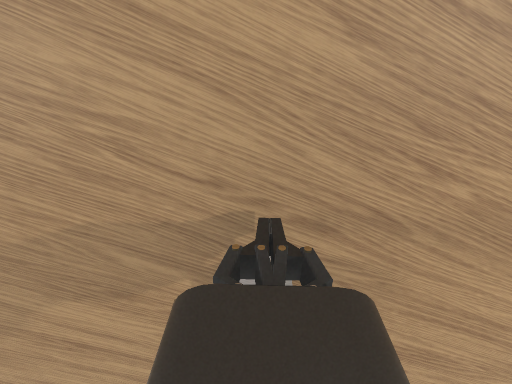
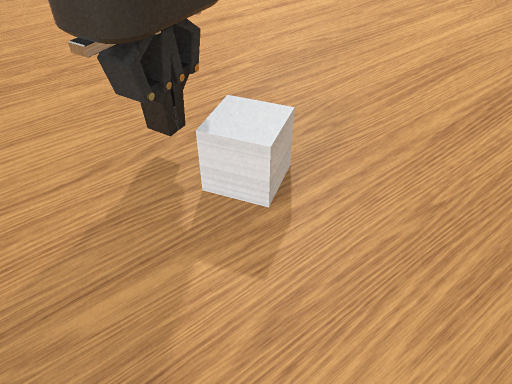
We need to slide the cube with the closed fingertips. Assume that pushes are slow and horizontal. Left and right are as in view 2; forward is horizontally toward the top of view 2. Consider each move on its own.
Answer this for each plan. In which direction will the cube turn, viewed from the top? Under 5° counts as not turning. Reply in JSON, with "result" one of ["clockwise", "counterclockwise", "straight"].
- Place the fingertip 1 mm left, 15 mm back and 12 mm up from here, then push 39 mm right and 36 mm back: {"result": "counterclockwise"}
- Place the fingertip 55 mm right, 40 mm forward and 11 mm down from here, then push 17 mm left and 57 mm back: {"result": "counterclockwise"}
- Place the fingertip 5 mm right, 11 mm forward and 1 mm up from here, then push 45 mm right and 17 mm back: {"result": "clockwise"}
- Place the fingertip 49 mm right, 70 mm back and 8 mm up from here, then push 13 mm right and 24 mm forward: {"result": "counterclockwise"}
